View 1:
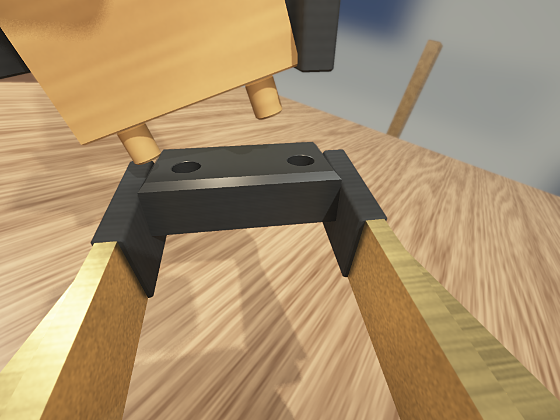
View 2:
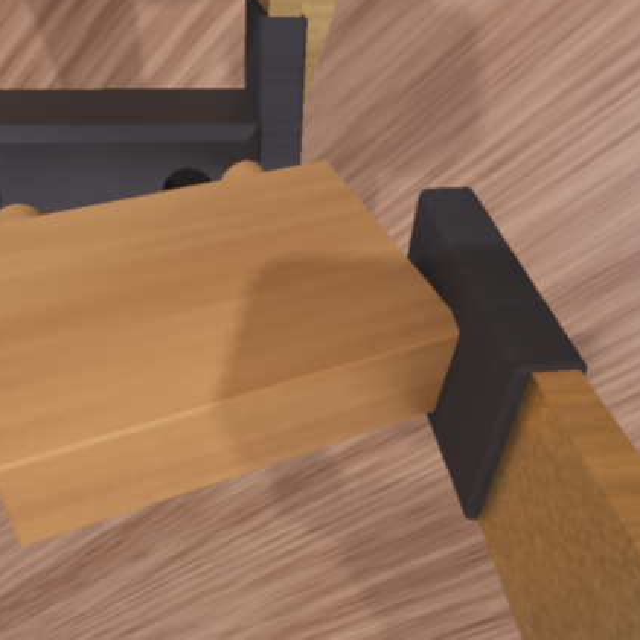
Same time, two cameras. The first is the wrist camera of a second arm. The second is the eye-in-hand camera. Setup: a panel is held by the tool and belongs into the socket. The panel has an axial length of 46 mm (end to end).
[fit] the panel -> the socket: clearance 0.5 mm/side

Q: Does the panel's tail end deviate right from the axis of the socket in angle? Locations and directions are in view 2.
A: Yes

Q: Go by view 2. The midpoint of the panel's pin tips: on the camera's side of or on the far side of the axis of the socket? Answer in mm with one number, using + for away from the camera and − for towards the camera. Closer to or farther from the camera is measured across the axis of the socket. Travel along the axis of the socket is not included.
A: -5.7

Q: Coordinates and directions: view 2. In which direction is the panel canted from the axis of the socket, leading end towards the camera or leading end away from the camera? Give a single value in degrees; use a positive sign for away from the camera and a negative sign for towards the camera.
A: -2

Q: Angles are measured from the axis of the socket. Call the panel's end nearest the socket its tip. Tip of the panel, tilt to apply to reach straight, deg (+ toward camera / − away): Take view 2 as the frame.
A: -2°

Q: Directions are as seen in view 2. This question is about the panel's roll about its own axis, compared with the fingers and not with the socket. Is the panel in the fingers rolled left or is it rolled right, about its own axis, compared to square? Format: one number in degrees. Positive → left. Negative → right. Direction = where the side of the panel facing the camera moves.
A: -1
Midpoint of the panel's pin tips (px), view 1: (208, 137)
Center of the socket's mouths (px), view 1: (244, 163)
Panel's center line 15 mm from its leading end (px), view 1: (181, 76)
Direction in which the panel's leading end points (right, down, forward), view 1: [0.31, 0.82, 0.49]
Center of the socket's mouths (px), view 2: (82, 194)
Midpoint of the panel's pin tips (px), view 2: (134, 200)
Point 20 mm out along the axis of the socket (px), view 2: (70, 266)
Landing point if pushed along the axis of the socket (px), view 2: (136, 170)
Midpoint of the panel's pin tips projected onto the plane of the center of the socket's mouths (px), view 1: (213, 170)
